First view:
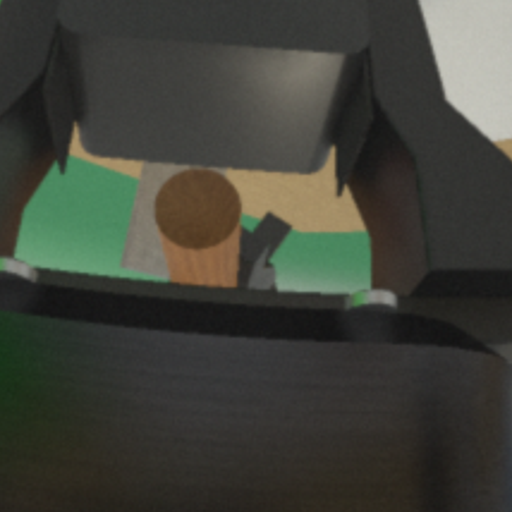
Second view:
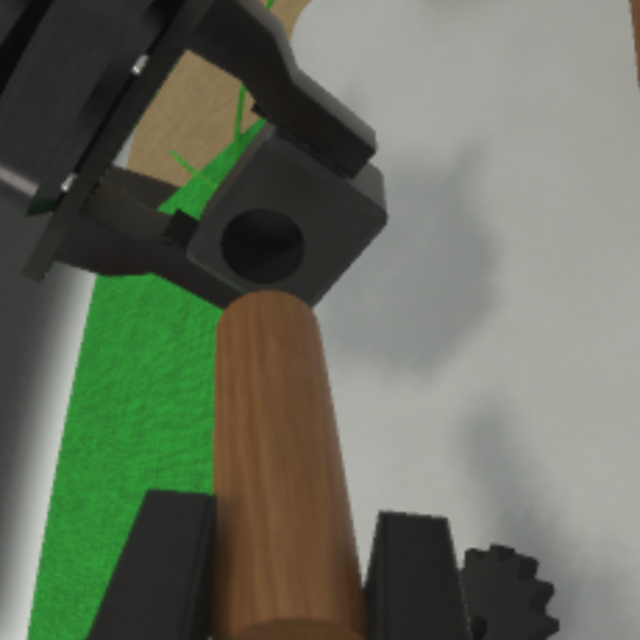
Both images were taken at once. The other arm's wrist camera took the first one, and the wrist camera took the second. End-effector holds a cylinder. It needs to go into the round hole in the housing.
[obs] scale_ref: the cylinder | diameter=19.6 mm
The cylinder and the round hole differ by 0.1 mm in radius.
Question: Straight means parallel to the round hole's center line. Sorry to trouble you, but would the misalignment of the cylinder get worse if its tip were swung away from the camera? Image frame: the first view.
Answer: No

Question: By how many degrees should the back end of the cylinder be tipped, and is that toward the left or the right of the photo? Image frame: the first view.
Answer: 4°, toward the left.

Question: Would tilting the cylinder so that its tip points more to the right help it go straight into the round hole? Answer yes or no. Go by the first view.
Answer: yes
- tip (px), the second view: (267, 336)
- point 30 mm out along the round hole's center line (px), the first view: (176, 183)
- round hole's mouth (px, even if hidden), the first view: (178, 96)
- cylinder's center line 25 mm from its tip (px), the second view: (274, 413)
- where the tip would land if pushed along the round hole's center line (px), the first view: (207, 84)

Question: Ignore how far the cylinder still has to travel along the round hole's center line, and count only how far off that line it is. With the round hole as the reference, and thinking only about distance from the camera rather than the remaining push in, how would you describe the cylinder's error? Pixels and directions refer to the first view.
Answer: Further from the camera than the target

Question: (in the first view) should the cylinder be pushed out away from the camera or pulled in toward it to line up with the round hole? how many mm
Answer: pulled in toward the camera, 2.9 mm
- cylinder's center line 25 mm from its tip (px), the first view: (200, 241)
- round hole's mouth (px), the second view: (262, 247)

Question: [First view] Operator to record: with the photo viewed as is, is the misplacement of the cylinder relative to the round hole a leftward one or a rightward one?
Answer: Rightward
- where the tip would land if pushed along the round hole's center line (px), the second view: (285, 239)
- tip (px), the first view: (197, 208)
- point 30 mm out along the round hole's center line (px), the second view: (249, 304)
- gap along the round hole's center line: 46.6 mm

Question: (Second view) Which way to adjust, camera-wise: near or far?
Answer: Far.

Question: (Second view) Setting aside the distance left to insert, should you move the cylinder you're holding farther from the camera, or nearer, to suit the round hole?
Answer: Farther
